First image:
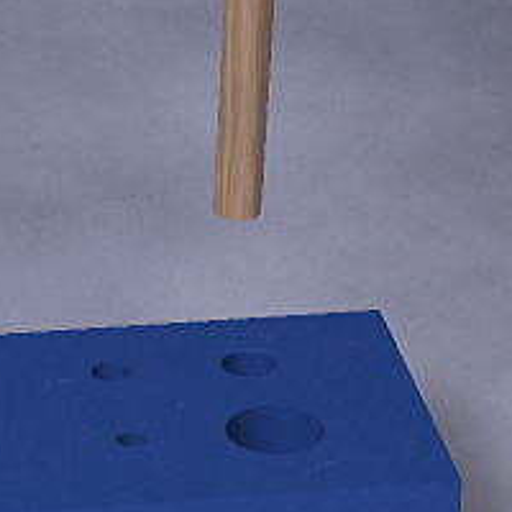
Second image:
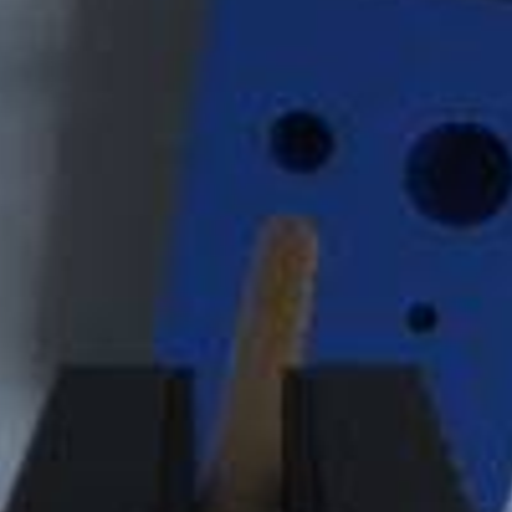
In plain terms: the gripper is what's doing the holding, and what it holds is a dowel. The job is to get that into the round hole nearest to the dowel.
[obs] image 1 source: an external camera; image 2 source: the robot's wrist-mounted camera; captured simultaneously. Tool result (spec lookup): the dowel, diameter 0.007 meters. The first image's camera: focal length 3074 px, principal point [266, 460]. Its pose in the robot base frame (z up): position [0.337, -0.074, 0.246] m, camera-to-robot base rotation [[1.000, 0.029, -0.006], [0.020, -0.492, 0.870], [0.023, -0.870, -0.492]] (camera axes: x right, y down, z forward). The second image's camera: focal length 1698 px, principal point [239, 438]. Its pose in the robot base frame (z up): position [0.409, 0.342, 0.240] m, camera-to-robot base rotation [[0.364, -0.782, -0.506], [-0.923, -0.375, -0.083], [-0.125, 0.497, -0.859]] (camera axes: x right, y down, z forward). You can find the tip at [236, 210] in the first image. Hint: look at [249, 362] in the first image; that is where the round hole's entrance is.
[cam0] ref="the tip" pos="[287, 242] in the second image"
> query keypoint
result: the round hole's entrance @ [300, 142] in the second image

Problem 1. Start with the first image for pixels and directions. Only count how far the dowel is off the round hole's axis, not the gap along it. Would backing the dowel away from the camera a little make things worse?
No
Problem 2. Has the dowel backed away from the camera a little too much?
No
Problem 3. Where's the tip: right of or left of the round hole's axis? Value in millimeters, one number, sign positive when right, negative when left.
-2
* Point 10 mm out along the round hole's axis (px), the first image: [250, 302]
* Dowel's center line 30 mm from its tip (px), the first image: [248, 16]
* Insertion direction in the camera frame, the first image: [-0.02, 0.87, 0.49]
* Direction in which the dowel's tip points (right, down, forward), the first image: [-0.06, 0.86, 0.51]
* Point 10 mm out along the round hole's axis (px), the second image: [293, 170]
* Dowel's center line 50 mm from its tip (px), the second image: [249, 450]
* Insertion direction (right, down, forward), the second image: [0.12, -0.50, 0.86]
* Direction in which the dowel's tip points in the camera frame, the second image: [0.09, -0.48, 0.87]
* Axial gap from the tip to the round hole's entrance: 26 mm
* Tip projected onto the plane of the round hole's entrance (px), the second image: [307, 162]
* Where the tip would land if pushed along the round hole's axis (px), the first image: [233, 368]
